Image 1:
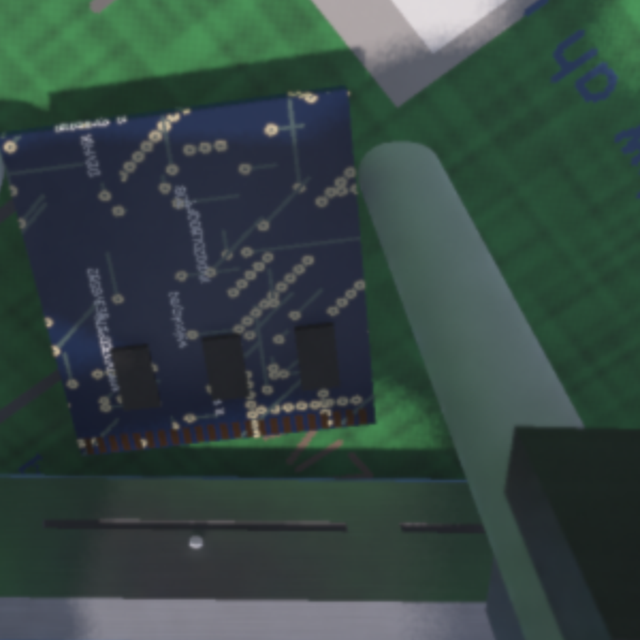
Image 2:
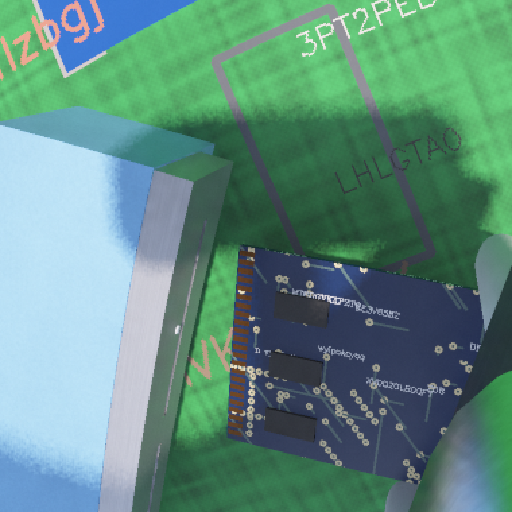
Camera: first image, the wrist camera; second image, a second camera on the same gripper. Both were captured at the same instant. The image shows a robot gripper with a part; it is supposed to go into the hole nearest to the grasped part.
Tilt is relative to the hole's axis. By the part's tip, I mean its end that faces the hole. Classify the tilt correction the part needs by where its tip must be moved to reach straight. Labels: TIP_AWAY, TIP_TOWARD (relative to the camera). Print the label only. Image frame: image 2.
TIP_TOWARD

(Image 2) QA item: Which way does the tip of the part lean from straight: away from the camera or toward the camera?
The tip leans 12° away from the camera.

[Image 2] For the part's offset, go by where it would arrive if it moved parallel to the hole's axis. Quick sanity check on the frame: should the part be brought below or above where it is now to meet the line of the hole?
Above

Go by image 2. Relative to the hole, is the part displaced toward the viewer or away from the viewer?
Away from the viewer

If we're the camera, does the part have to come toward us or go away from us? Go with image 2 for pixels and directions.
toward us

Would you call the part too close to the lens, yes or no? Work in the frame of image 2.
No

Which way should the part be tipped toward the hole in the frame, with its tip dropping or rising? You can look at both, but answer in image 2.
rising

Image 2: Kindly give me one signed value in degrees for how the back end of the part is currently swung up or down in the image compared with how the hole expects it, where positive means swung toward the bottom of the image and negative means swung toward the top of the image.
-5°

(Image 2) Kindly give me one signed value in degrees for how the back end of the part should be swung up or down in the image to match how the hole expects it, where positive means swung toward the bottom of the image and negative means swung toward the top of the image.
+5°
